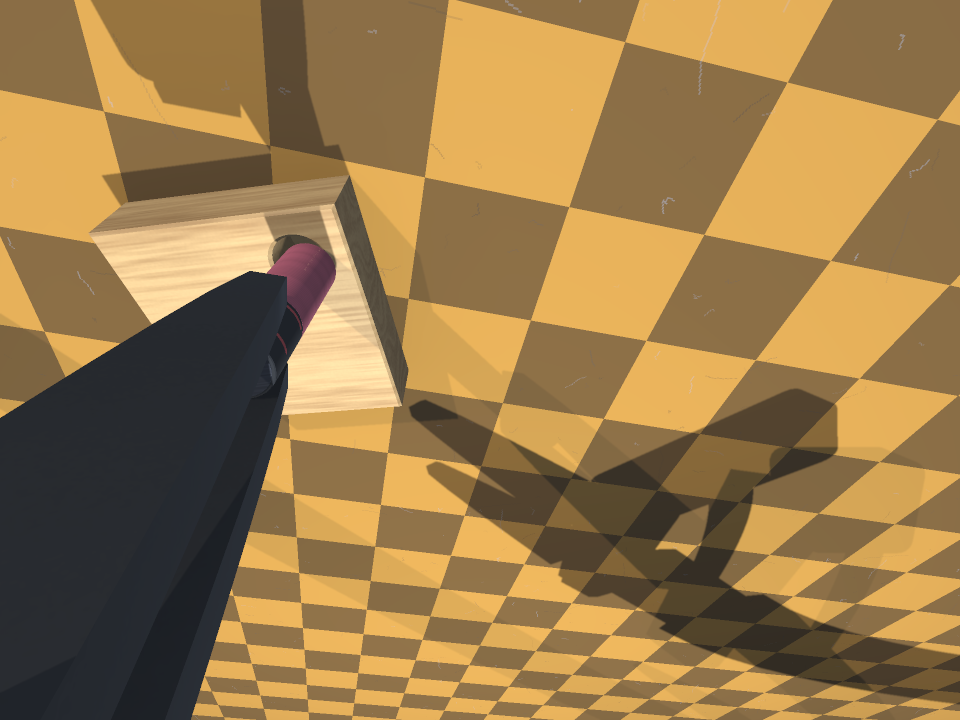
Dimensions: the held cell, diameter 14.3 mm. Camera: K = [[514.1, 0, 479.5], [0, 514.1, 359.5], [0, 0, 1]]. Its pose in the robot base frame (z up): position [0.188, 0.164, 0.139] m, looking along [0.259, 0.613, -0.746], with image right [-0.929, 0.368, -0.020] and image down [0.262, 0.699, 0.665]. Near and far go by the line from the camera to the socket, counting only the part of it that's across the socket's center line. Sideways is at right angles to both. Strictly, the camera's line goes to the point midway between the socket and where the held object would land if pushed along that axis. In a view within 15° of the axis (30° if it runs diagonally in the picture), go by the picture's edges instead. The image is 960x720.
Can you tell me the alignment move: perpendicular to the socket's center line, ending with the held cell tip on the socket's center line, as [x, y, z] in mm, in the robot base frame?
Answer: [2.6, -1.5, 0.0]
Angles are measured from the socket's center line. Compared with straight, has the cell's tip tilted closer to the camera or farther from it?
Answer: Farther from the camera.
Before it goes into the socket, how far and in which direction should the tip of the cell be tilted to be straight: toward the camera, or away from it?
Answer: 9° toward the camera
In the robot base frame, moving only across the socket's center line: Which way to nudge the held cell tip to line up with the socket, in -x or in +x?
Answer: +x
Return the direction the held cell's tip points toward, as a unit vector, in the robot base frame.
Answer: [0.09, 0.15, -0.98]
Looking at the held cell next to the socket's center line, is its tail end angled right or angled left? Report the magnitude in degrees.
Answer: left, 4°
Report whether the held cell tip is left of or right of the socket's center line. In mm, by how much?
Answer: right, 3 mm
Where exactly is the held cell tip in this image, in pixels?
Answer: [309, 268]
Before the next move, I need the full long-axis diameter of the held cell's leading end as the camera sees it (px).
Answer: 57 px
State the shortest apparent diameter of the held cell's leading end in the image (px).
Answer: 47 px
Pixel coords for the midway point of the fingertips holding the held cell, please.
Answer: [272, 329]
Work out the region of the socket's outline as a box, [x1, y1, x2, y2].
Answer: [271, 237, 328, 286]
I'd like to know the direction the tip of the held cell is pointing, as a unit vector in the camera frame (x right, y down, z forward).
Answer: [-0.01, -0.52, 0.85]
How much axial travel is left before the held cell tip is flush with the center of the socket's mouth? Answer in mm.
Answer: 2 mm
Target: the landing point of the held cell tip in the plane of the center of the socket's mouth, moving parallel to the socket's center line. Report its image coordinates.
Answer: [311, 264]
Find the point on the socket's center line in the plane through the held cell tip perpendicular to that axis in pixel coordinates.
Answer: [298, 266]
